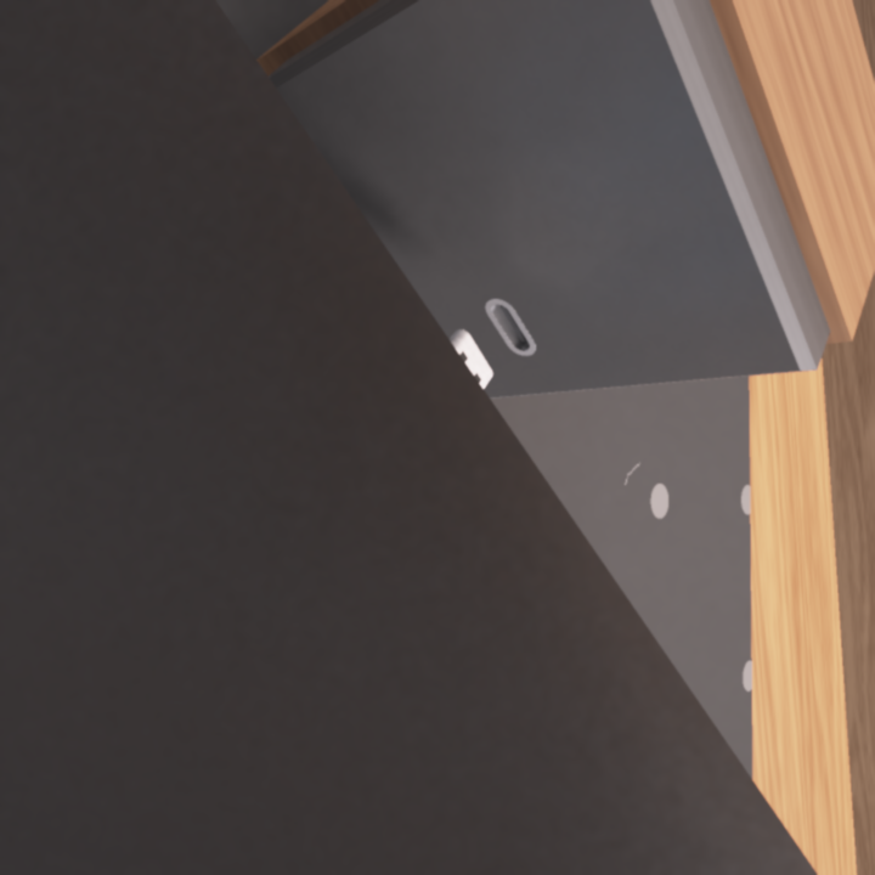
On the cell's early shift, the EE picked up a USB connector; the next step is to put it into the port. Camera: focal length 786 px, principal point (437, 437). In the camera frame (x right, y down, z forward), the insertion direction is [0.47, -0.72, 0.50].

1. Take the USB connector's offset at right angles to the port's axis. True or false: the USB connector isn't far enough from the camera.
True

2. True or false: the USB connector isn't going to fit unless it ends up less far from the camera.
False

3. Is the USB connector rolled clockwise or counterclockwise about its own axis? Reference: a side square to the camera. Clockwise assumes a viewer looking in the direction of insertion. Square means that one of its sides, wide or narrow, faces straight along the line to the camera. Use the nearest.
Clockwise

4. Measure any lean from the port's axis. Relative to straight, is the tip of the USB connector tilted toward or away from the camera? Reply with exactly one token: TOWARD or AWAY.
AWAY

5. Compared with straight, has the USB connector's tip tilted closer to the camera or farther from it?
Farther from the camera.
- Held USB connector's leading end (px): (474, 353)
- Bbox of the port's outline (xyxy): [491, 304, 529, 350]
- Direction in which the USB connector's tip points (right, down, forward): [0.47, -0.69, 0.55]
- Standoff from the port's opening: 10.7 mm
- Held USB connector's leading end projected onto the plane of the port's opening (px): (509, 301)
